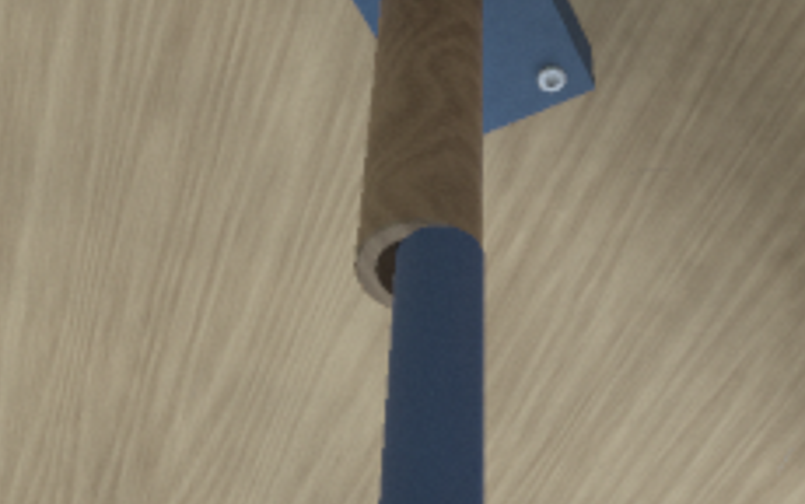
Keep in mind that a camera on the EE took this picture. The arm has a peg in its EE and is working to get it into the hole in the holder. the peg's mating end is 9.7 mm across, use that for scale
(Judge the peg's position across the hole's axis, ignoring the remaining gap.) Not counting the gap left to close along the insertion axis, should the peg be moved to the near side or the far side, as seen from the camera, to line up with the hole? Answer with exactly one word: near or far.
far

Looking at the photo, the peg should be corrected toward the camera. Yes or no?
No

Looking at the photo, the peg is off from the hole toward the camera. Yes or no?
Yes

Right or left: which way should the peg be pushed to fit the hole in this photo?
It should be pushed to the left.

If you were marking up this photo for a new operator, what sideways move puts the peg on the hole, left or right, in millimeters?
Left, 2 mm

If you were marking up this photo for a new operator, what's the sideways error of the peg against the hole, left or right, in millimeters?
Right, 2 mm
